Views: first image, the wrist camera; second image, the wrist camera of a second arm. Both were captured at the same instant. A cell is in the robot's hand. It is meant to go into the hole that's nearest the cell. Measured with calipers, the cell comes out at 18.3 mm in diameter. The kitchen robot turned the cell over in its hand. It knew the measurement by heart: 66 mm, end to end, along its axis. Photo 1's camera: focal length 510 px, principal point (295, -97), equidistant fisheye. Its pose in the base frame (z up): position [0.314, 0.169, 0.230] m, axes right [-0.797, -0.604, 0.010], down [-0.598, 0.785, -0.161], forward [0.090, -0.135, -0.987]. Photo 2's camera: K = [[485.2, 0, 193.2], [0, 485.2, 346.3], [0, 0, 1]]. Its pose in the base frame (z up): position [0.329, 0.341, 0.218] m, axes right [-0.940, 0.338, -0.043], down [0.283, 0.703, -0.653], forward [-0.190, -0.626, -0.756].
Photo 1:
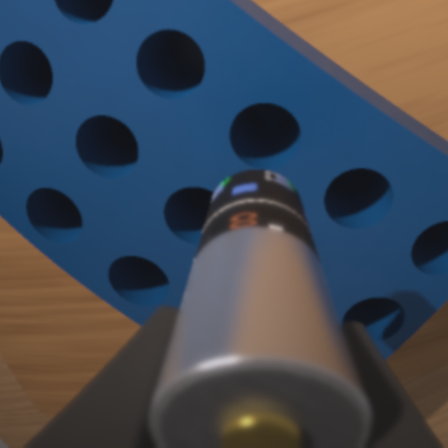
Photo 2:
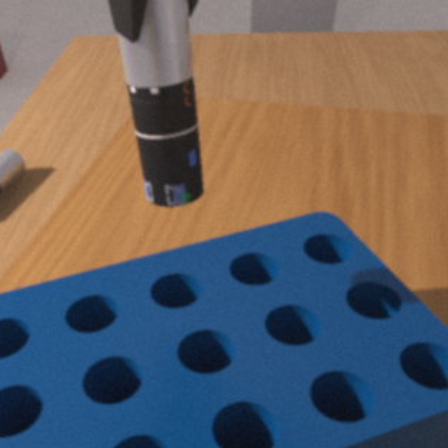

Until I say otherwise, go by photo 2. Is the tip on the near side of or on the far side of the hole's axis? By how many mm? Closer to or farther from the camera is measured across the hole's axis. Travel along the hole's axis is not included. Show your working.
Photo 2: tip at (175, 194), hole at (175, 290)
Photo 1: tip at (256, 211), hole at (265, 136)
Let g be the gap along the axis, d the offset away from photo 2's camera, and s the offset to the right in photo 2
s ≈ 2.8 mm
In photo 2 it looks 30.0 mm out along the axis: 0.74 g + 0.67 d - 0.01 s = 30.0
In photo 1 it looks 15.6 mm out along the axis: 0.29 g - 0.7 d + 0.65 s = 15.6
Solving: g = 42.5 mm, d = -2.1 mm
So: 2.1 mm to the near side
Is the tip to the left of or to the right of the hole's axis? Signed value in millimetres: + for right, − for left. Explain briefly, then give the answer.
Tip at (175, 194), hole at (175, 290)
Gap along the axis ≈ 42.3 mm
Pushed straight in, it lands at (183, 293)
Its miss has a component of 7.4 px right
Scale that way ≈ 2.62 px/mm
Offset = 7.4 / 2.62 = 2.8 mm
So: 2.8
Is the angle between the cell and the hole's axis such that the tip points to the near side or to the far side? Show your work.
Tip at (175, 194)
30 mm back along its center line: (161, 90)
If it were straight, that would be at (167, 94)
The difference has a component of 5.3 px to the far side
At about 1.52 px/mm, that's 5.3 / 1.52 = 3.5 mm
Its back end leans asin(3.5 / 30) = 7° that way, so its tip points to the near side
So: near side
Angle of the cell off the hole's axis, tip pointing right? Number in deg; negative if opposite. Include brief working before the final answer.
Tip at (175, 194)
30 mm back along its center line: (161, 90)
If it were straight, that would be at (167, 94)
The difference has a component of 5.2 px left
At about 3.69 px/mm, that's 5.2 / 3.69 = 1.4 mm
Its back end leans asin(1.4 / 30) = 3° that way, so its tip points right
So: 3
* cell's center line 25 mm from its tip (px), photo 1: (257, 261)
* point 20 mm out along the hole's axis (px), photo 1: (261, 160)
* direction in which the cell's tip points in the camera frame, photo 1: [-0.07, 0.27, 0.96]
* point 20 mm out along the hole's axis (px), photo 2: (171, 248)
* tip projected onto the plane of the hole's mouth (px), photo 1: (266, 147)
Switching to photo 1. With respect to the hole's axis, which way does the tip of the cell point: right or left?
left
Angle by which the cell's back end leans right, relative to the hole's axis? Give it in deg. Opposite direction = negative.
3
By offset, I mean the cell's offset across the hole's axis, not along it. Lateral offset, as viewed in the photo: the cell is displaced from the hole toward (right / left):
Right
